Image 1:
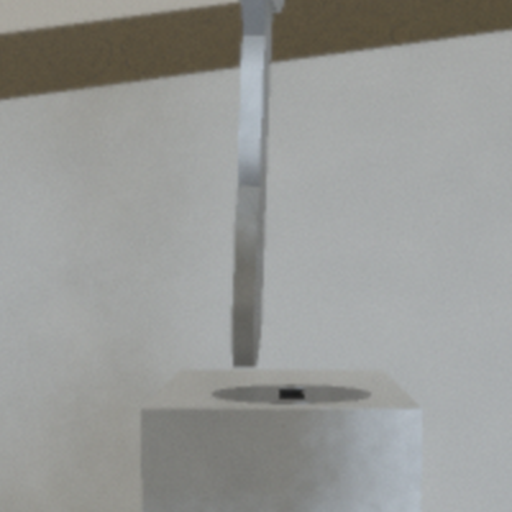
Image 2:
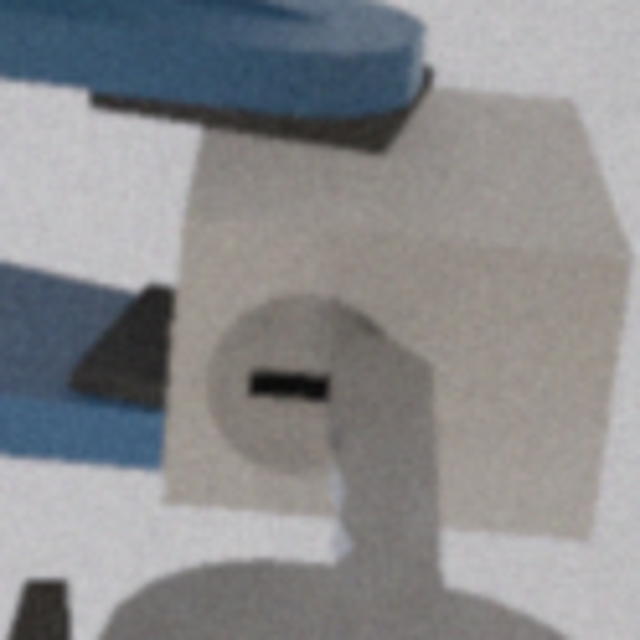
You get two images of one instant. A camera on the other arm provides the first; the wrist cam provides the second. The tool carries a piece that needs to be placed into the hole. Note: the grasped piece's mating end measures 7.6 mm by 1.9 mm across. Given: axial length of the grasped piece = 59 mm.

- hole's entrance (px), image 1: (291, 393)
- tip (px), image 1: (245, 366)
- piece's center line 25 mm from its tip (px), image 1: (254, 77)
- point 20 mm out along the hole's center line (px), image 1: (291, 154)
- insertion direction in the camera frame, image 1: [0.00, 1.00, 0.09]
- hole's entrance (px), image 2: (304, 386)
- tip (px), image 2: (373, 349)
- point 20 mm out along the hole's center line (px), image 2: (299, 523)
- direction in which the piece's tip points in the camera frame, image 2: [0.01, -0.33, 0.94]
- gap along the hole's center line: 2 mm
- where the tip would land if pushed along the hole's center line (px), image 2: (372, 337)
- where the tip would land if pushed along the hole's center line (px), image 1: (245, 388)
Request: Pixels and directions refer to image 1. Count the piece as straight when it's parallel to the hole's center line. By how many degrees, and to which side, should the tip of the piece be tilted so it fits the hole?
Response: 2° to the right
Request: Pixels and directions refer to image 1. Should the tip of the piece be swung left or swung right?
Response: It should be swung right.
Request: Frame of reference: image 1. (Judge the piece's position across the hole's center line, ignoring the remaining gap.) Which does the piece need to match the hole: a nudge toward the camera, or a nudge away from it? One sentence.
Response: It needs a nudge toward the camera.
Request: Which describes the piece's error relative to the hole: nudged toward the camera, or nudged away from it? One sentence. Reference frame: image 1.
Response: It's nudged away from the camera.
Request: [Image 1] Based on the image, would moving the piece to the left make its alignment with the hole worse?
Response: Yes
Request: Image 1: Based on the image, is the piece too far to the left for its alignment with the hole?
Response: Yes
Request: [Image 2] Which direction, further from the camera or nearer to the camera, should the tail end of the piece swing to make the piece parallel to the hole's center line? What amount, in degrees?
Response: nearer, 2 degrees
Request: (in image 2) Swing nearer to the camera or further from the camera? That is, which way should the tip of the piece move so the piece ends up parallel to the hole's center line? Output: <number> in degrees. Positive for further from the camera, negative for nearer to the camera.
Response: 2
